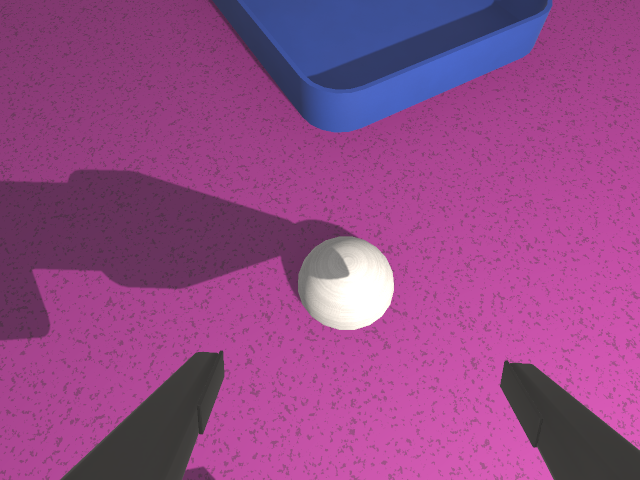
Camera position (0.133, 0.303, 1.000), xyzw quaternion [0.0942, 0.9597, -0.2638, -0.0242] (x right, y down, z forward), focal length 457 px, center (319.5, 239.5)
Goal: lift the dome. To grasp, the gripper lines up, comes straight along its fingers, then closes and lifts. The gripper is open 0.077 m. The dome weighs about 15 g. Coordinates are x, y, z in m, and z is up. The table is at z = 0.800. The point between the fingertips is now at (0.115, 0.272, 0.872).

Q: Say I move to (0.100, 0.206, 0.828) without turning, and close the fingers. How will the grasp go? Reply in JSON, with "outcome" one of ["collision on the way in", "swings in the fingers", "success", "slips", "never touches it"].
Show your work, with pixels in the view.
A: Open fingertips: (263, 238) and (440, 243)
Their height above the table: 0.028 m
Way in: clear.
Between the pads: nothing. They close 0.003 m to the side of it.
Answer: {"outcome": "never touches it"}

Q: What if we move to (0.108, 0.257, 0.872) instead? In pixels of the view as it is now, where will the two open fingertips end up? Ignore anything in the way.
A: (242, 310) and (504, 319)

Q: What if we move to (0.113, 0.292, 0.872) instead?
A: (238, 439) and (540, 450)

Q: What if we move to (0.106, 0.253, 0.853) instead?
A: (256, 319) and (486, 327)
